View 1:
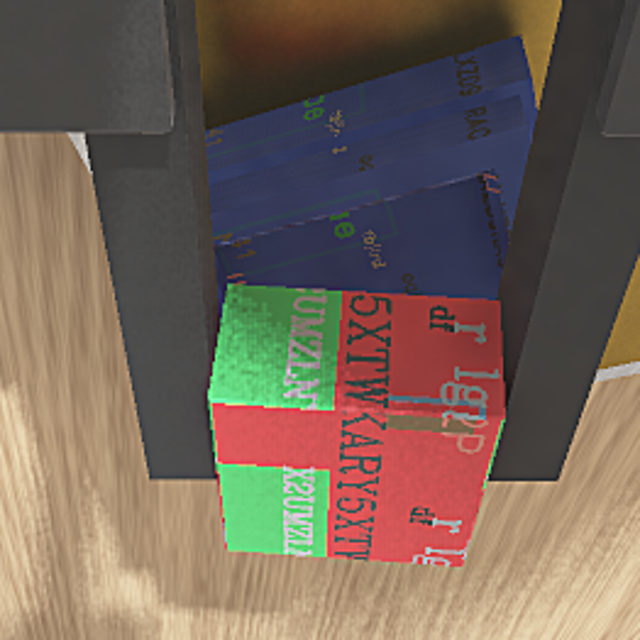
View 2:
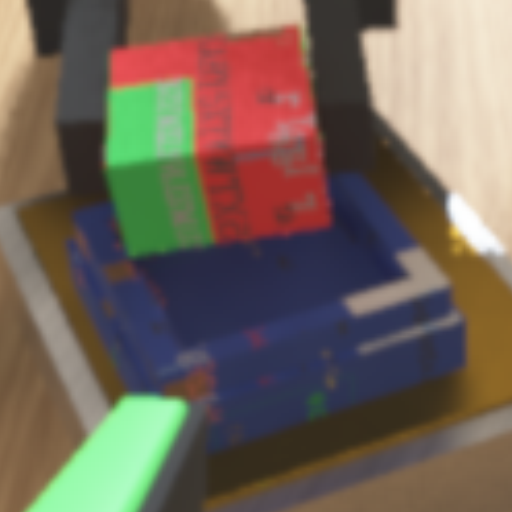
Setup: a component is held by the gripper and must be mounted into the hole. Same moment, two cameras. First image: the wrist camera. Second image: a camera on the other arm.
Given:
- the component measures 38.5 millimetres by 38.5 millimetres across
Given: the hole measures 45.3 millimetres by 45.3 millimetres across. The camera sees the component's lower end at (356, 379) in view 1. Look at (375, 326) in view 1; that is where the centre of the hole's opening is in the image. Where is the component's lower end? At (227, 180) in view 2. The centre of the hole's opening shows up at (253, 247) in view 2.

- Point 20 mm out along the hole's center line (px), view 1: (380, 413)
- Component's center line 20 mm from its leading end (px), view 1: (349, 483)
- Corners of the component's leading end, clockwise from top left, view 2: (134, 138), (314, 111), (328, 226), (131, 255)
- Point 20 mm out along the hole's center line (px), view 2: (244, 165)
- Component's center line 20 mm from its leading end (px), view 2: (209, 98)
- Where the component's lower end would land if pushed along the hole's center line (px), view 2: (234, 241)
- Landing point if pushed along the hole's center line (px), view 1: (353, 314)
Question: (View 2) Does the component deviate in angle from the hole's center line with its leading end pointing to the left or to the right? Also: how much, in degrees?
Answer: Right, 4 degrees
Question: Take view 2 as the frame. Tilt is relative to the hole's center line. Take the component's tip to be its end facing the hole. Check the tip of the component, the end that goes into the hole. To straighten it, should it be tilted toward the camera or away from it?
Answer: Toward the camera
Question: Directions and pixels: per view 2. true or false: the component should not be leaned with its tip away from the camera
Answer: true
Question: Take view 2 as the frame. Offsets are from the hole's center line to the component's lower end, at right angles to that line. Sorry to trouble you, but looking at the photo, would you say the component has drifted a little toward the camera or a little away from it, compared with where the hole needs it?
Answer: away
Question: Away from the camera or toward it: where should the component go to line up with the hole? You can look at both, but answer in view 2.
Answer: Toward it
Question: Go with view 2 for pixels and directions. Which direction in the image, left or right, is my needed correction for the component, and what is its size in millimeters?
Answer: Right, 3.8 mm
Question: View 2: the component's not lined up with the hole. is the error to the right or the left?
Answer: to the left
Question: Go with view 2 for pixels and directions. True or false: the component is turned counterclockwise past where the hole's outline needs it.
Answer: False
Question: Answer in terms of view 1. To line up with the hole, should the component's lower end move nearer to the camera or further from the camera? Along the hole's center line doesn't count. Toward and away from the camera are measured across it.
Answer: Further
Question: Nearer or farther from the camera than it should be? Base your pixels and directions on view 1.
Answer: nearer
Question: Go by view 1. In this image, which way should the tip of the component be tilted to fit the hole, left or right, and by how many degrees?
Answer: Left, 4 degrees
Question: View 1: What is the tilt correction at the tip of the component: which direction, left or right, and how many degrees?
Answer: Left, 4°
